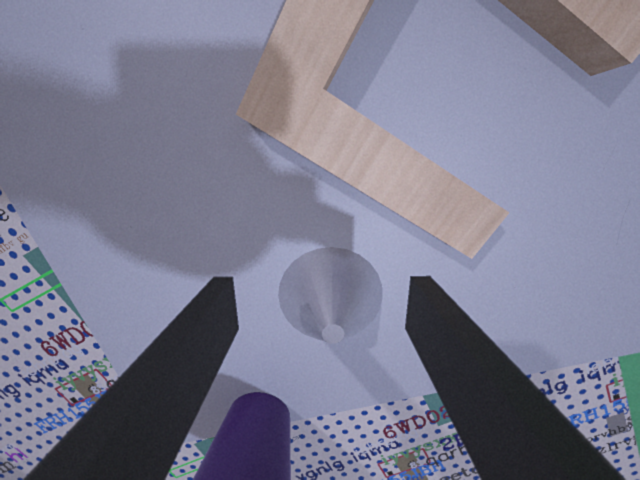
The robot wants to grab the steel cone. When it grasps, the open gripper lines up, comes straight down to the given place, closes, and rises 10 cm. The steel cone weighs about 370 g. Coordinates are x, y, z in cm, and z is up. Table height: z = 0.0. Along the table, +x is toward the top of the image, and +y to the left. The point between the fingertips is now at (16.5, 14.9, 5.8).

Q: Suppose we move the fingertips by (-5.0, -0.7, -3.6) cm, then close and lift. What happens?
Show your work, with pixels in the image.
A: Open fingertips: (277, 346) and (389, 346)
Their height above the table: 2.2 cm
Way in: clear.
The fingers overlap it by 1.0 cm from their tips.
They meet a corner or a slope.
That's too steep for friction to hold.
Answer: It slips out of the fingers as they lift.

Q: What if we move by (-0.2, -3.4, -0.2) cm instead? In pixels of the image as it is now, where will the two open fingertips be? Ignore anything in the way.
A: (328, 303) and (493, 302)

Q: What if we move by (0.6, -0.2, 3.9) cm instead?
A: (187, 372) and (473, 371)
